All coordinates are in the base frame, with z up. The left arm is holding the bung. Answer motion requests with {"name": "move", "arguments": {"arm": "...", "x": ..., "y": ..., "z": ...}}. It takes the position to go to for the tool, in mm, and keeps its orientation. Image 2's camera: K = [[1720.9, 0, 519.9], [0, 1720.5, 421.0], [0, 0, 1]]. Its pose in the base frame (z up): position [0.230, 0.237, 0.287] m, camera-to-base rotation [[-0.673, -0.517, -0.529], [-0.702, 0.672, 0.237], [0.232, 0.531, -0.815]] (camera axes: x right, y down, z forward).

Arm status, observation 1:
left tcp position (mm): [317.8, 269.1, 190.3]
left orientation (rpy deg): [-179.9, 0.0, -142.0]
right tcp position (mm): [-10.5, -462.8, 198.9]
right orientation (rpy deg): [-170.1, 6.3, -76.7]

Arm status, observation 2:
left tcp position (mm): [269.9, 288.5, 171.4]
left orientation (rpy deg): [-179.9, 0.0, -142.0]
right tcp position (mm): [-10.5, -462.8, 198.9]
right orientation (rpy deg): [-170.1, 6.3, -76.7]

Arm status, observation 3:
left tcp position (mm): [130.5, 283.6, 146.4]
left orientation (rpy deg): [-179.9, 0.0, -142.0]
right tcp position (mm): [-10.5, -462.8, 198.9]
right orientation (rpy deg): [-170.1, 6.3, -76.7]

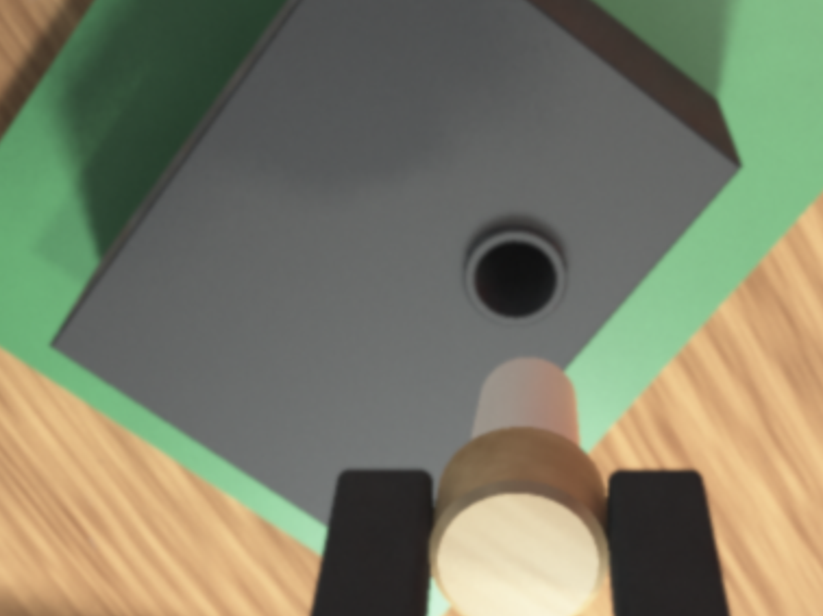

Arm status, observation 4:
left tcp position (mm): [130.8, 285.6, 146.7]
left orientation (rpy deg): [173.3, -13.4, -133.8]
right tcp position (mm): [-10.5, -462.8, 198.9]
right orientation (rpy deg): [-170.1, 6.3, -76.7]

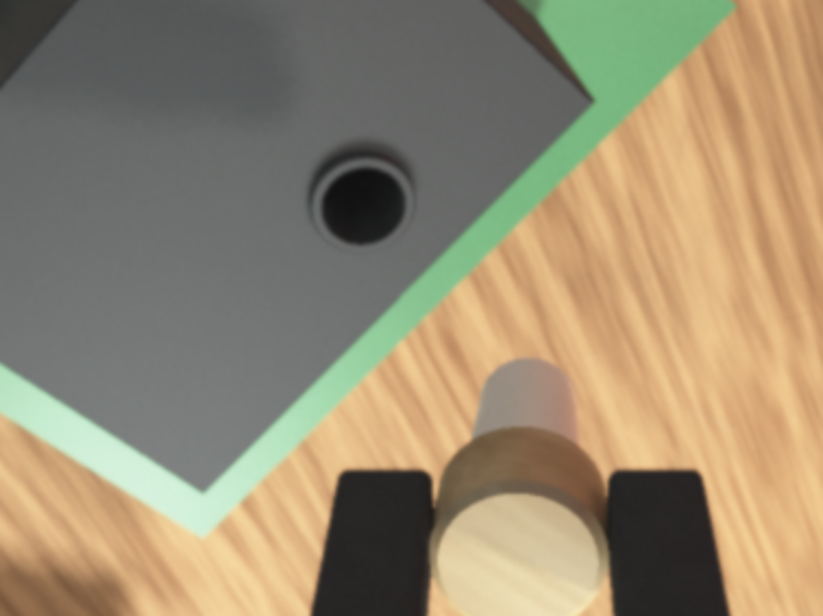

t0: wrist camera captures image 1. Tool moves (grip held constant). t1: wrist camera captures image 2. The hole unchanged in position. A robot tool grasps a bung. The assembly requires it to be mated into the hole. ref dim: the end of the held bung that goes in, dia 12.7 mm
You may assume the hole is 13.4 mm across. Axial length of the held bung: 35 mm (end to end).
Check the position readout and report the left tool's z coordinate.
146.7 mm

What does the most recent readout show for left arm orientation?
[173.3, -13.4, -133.8]

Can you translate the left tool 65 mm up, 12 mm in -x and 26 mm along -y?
{"name": "move", "arguments": {"arm": "left", "x": 118.8, "y": 259.6, "z": 211.7}}
